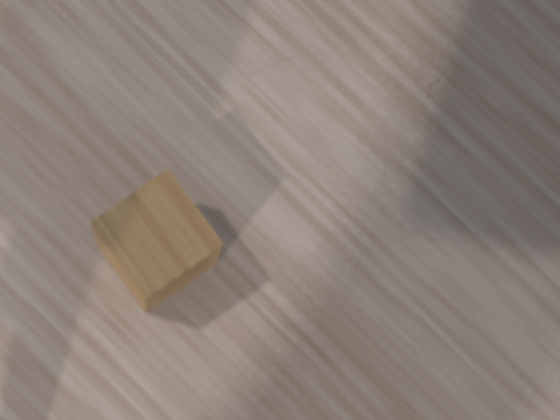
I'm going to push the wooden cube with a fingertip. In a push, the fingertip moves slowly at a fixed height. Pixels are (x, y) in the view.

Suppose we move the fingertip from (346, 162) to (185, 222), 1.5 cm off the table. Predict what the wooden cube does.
It slides along with almost no turn.
